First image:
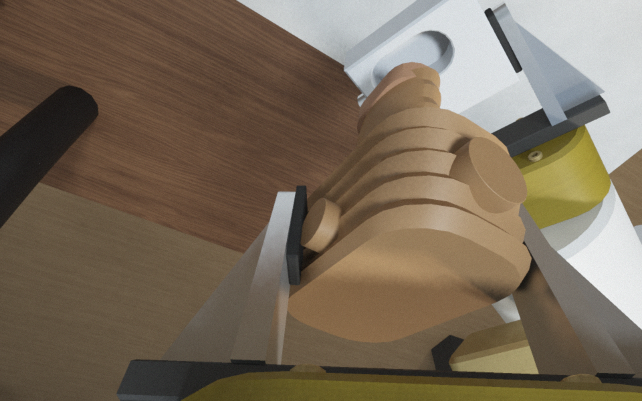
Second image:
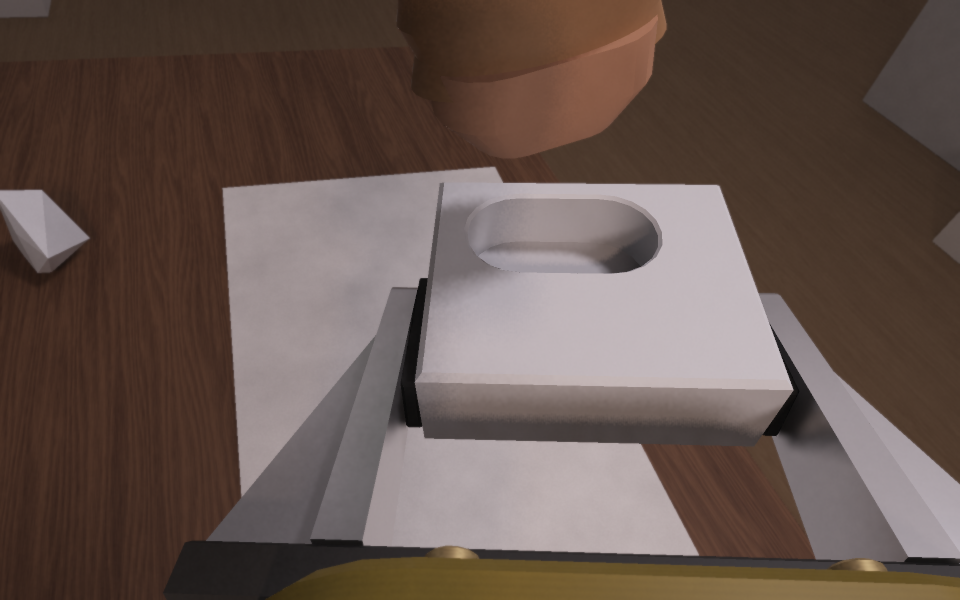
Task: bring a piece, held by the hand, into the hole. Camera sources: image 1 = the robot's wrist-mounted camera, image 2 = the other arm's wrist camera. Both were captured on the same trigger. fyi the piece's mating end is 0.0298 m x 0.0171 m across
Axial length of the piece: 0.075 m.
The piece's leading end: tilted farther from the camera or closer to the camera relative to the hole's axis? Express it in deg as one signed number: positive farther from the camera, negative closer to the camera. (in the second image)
+3

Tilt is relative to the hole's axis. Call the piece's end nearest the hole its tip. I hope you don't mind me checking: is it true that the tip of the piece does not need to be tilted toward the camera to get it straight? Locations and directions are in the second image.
No

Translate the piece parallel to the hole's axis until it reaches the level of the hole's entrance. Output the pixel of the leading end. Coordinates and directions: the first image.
(396, 65)

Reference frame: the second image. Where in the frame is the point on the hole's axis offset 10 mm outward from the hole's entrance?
(568, 179)

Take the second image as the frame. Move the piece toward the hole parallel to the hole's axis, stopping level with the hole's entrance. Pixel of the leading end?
(536, 215)

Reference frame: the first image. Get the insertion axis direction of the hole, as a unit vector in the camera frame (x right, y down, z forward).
[0.10, -0.70, 0.70]

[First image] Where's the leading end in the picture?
(397, 89)

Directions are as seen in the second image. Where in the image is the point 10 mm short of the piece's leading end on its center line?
(540, 56)

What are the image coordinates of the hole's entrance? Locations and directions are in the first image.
(411, 66)

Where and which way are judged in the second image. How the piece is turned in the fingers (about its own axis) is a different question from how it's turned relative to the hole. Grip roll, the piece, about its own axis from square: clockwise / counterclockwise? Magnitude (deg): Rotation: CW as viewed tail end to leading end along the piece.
31 degrees clockwise

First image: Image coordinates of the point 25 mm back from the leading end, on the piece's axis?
(395, 140)

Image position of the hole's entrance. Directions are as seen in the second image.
(562, 231)

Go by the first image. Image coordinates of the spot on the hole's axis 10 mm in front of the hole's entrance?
(413, 80)

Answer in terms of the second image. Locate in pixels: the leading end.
(543, 123)

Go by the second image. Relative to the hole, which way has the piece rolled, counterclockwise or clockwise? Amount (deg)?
20 degrees counterclockwise

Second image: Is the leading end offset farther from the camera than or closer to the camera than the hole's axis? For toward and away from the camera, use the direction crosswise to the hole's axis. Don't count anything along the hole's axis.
Farther

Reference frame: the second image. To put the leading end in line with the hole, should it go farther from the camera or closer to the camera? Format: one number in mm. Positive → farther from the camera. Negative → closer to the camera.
-3.2

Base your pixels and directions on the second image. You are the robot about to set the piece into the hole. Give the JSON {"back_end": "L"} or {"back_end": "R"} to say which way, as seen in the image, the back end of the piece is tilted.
{"back_end": "L"}

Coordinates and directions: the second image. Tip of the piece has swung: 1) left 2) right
2
